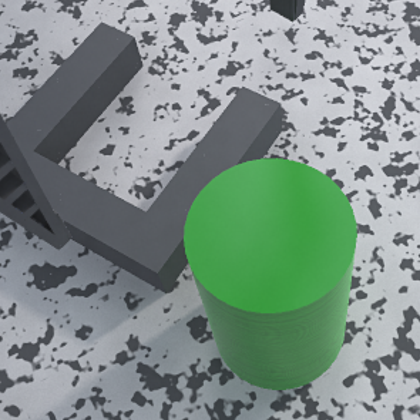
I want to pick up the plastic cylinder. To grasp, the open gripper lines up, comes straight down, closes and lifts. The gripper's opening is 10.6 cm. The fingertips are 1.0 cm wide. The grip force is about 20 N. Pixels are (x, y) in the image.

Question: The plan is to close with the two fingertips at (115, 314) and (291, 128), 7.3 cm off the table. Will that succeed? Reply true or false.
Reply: false
